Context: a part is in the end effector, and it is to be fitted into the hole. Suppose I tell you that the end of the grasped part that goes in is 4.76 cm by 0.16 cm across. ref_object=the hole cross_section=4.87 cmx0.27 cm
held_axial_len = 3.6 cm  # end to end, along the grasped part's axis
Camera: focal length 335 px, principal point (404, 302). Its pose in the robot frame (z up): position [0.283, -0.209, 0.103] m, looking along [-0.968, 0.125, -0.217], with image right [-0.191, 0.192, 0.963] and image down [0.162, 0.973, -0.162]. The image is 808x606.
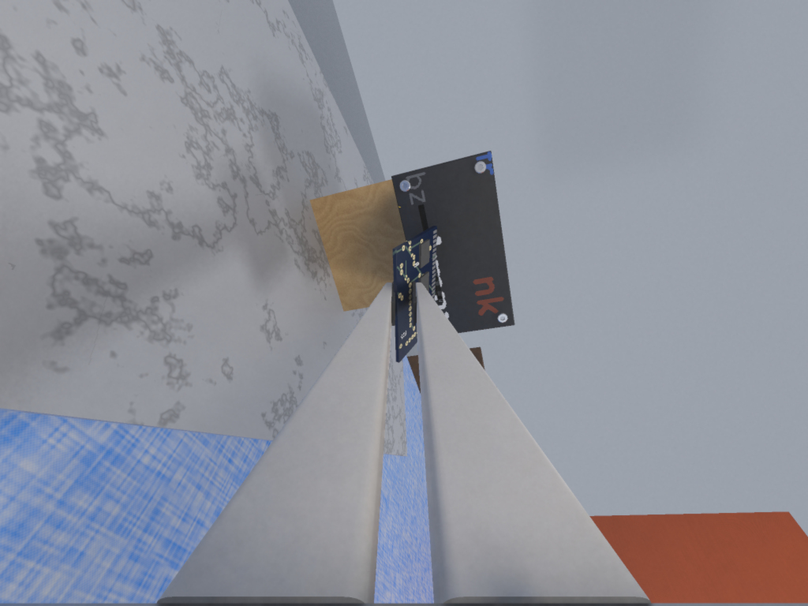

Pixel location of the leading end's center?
(434, 277)

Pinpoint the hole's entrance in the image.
(431, 256)

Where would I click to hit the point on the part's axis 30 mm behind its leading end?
(403, 303)

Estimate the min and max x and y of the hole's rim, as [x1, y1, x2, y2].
[417, 204, 443, 303]

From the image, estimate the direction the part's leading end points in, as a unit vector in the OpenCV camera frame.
[0.46, -0.40, 0.79]

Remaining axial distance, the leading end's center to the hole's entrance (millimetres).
Unclear from nearly end-on: about 4 to 21 mm. A side view would help.

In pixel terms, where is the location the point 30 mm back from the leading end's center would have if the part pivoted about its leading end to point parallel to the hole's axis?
(428, 299)

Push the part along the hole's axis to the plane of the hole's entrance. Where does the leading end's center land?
(435, 271)

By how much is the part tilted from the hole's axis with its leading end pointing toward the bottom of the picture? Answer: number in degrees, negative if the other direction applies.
-6

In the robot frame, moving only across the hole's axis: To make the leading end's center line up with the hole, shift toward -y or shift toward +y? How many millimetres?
-y, 7.6 mm

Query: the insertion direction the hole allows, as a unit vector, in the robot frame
[-0.98, -0.19, 0.00]

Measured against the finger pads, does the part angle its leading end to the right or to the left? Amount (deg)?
right, 27°

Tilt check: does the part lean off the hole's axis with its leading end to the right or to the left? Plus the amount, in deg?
right, 19°

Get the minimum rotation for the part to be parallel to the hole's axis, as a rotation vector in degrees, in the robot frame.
[4, -19, -2]

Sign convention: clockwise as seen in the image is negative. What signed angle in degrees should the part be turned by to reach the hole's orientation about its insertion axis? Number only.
14

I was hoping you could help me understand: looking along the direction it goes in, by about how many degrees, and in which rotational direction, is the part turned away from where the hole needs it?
14° clockwise

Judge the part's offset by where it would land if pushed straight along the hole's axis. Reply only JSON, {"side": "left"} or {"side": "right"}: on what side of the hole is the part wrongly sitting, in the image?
{"side": "right"}

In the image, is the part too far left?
No

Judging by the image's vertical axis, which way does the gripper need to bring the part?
Up

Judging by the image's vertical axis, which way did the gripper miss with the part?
Down
